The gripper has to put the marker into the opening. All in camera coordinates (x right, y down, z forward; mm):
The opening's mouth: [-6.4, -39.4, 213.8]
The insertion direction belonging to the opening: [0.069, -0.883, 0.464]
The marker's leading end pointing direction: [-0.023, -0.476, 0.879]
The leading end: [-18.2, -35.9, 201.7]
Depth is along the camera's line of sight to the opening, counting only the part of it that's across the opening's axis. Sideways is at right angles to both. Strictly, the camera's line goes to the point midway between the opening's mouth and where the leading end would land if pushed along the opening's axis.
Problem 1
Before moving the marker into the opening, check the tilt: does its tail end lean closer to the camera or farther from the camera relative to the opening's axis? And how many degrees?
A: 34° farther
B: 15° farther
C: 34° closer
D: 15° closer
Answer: C
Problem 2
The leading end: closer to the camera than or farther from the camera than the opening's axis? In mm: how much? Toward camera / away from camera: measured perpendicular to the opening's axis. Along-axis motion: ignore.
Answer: Closer, 7.5 mm
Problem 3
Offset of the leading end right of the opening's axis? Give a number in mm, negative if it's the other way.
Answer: -12.3
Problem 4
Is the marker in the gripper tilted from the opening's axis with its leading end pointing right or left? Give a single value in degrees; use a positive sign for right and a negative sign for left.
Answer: -1
